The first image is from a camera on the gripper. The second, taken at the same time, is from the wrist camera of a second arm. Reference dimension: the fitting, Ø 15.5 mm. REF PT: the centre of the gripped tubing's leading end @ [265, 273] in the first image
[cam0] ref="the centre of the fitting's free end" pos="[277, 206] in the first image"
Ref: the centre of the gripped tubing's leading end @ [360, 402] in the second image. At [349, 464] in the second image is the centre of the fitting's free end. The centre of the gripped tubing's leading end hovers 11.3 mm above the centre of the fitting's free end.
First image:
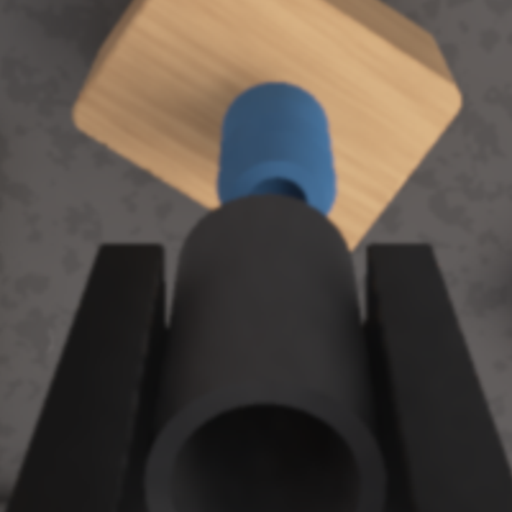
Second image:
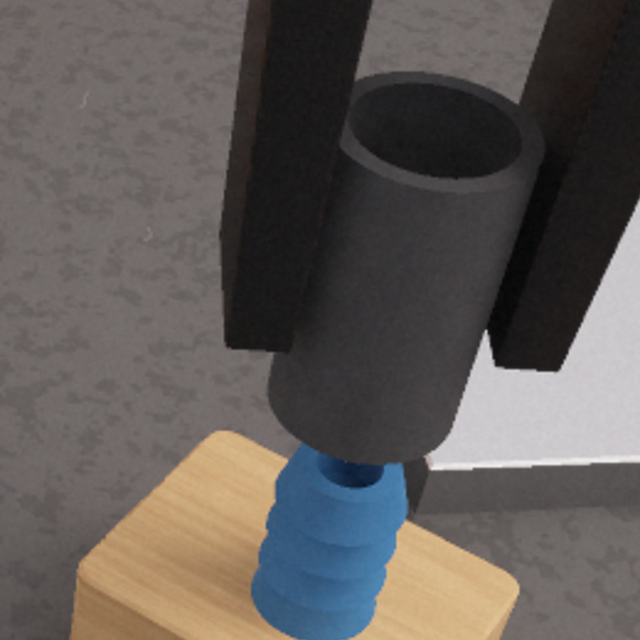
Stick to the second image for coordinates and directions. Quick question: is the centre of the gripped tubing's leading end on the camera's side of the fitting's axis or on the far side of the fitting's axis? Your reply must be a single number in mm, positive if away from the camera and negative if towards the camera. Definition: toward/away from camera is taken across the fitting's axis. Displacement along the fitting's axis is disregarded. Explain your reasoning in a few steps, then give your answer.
The second image: leading end at [360, 402], fitting at [349, 464]
The first image: leading end at [265, 273], fitting at [277, 206]
Let g be the gap along the axis, d the offset away from the second image's camera, and s the offset to the right in the second image
s ≈ -0.8 mm
In the second image it looks 6.6 mm out along the axis: 0.75 g + 0.66 d = 6.6
In the first image it looks 7.4 mm out along the axis: 0.46 g - 0.85 d + 0.25 s = 7.4
Solving: g = 11.3 mm, d = -2.8 mm
Answer: -2.8
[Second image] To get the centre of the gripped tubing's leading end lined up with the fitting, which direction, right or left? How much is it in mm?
right, 0.8 mm
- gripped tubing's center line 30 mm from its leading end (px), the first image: [265, 463]
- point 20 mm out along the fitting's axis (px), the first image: [279, 297]
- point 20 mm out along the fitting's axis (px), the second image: [389, 323]
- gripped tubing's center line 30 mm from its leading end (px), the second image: [427, 155]
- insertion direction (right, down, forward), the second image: [-0.06, 0.66, 0.75]
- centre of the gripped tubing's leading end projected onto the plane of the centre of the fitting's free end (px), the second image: [338, 478]
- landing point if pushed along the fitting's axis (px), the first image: [265, 224]
